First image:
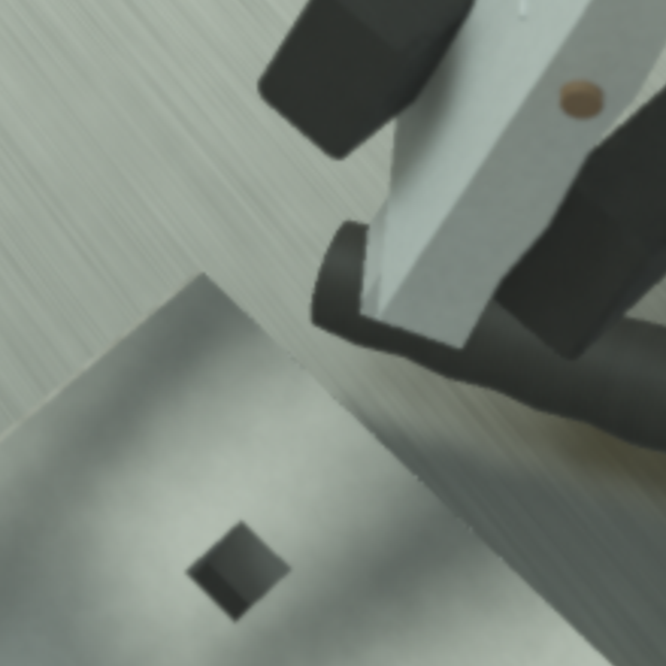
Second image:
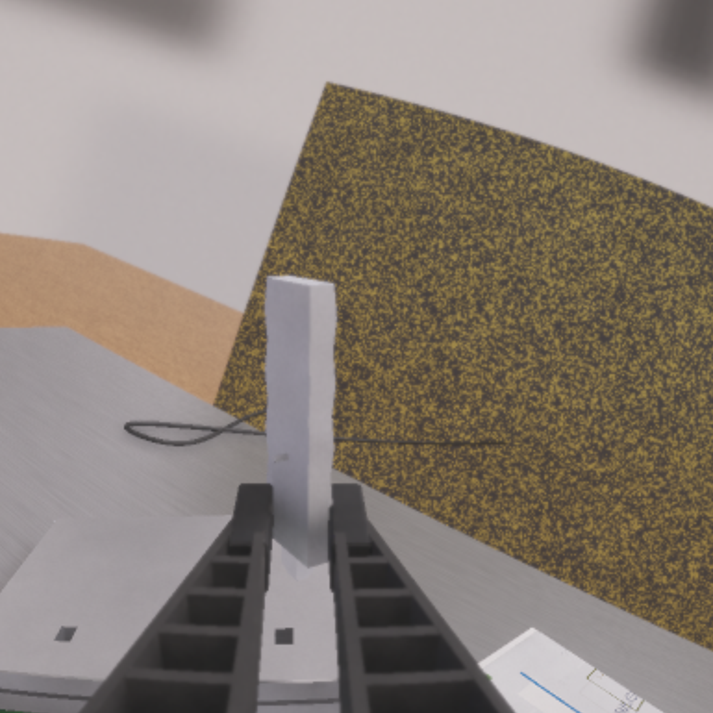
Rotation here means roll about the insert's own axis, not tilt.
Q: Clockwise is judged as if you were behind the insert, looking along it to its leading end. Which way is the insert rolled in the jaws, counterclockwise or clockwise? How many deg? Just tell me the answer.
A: counterclockwise, 30.8°

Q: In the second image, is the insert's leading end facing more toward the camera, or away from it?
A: away
